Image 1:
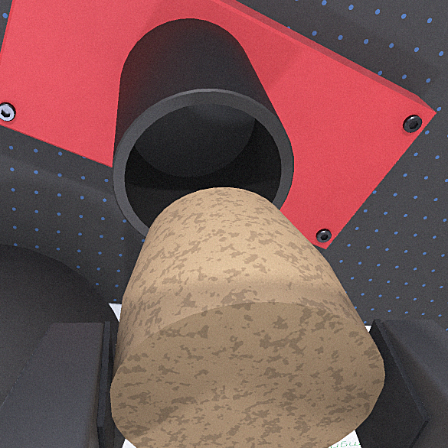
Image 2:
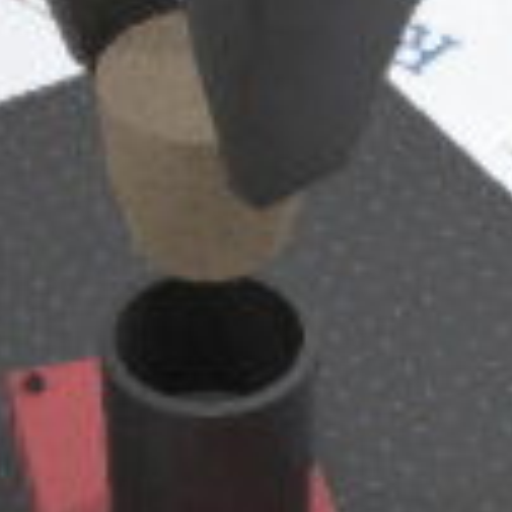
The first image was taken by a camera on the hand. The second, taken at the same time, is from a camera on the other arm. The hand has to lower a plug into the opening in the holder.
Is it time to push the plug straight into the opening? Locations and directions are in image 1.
Yes. It's lined up and straight, so guide it straight in.
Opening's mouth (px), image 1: [202, 181]
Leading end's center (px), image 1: [216, 251]
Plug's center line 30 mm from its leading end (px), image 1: [242, 389]
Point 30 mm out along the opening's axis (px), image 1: [219, 269]
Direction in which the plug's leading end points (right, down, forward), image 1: [-0.03, -0.65, 0.76]
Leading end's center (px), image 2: [208, 229]
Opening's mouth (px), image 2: [208, 335]
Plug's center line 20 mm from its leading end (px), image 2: [208, 134]
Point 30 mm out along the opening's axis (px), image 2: [207, 205]
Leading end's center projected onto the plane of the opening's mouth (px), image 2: [209, 335]
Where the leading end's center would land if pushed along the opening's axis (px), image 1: [203, 180]
